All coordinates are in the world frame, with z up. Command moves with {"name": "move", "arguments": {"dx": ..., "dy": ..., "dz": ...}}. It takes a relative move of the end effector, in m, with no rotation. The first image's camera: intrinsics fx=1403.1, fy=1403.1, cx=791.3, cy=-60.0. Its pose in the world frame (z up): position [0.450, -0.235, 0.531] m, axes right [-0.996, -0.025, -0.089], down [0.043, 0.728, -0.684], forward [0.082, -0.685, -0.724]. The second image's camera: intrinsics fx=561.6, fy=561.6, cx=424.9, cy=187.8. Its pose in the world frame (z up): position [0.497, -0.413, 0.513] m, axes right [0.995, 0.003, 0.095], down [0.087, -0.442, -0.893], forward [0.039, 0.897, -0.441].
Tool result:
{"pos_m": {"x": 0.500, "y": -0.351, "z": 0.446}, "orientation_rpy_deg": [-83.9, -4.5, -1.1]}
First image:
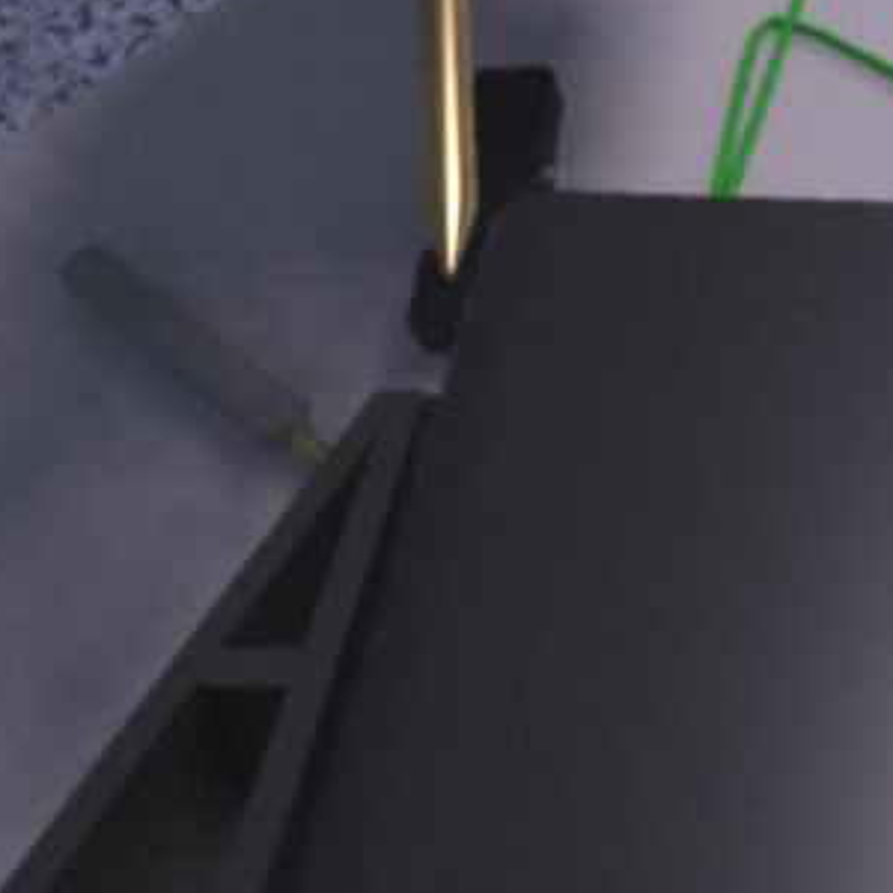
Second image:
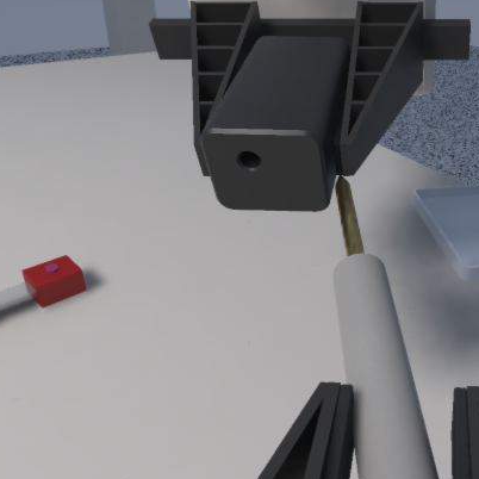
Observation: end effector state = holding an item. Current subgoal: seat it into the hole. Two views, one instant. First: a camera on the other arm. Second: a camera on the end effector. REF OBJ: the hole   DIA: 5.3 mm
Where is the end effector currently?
{"x": 0.500, "y": -0.351, "z": 0.446}
